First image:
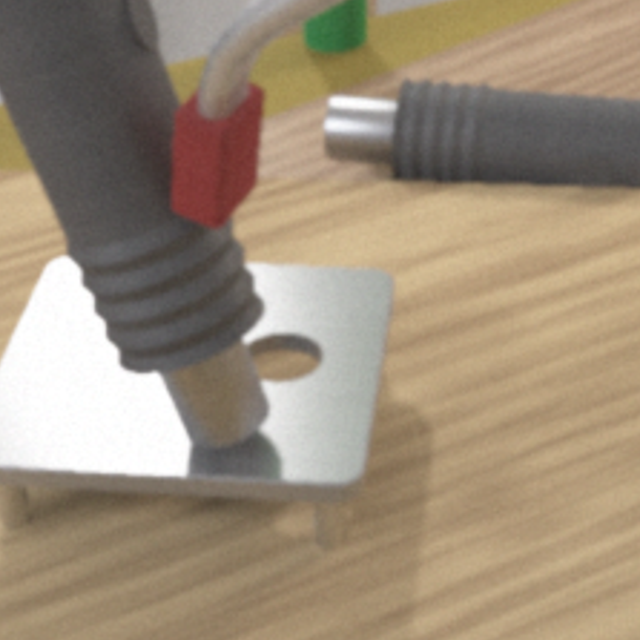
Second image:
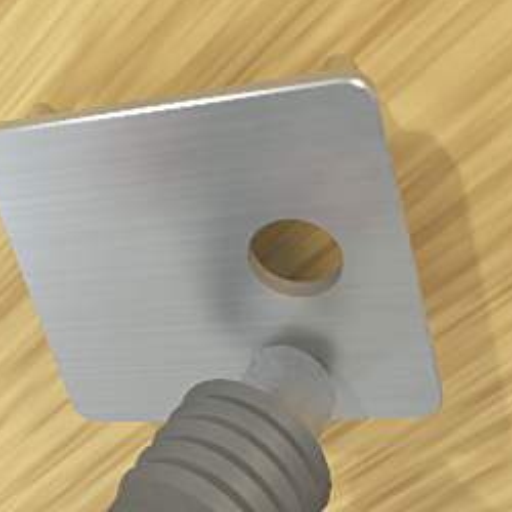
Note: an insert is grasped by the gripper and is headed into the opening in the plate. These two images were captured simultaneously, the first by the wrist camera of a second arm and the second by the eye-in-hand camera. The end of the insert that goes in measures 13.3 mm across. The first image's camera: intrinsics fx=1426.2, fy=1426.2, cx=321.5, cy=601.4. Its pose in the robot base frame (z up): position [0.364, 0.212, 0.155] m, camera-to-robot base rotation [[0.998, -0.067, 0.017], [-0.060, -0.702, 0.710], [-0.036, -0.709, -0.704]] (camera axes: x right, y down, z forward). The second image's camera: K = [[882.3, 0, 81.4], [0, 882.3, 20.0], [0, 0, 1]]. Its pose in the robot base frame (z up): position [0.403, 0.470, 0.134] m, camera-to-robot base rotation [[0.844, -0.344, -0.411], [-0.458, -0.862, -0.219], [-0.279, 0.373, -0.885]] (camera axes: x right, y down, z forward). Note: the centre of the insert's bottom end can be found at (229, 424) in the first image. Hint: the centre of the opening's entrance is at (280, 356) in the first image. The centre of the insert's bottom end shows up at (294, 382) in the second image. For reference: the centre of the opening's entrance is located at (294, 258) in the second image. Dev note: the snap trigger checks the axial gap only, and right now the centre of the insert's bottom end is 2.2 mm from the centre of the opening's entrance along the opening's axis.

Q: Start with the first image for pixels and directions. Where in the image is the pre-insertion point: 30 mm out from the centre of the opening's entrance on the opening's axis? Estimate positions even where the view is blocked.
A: (268, 182)
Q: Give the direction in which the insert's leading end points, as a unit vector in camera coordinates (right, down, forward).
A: [0.32, 0.77, 0.56]
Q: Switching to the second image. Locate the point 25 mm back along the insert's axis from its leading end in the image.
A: (219, 501)
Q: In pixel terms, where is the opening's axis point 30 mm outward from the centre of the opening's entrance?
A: (277, 419)
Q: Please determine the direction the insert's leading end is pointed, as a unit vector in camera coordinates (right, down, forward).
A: [0.57, -0.31, 0.76]
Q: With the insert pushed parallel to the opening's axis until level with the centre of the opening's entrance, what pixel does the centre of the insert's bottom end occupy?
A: (295, 371)
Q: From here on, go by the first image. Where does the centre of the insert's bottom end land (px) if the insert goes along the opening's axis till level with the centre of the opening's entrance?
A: (230, 435)
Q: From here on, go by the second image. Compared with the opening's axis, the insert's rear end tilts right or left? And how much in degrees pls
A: Left, 18.7°
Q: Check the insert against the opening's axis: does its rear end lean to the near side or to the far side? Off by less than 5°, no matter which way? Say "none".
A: none
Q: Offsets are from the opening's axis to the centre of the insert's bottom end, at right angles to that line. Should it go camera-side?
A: Yes.
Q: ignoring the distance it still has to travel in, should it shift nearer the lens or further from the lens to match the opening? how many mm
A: nearer the lens, 20.8 mm
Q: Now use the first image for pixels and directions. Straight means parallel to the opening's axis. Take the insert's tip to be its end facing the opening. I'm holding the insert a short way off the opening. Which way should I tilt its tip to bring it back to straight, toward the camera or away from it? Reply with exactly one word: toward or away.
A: away
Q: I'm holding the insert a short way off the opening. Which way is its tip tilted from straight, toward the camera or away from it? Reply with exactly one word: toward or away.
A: toward
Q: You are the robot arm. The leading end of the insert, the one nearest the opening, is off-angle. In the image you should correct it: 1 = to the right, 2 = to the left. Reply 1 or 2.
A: 2
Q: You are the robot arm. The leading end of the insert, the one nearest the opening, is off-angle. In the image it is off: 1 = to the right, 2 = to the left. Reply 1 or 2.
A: 1
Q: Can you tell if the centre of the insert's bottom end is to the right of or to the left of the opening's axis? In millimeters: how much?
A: Left, 8.5 mm
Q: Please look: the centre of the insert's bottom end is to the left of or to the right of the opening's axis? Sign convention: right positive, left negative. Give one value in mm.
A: -8.5
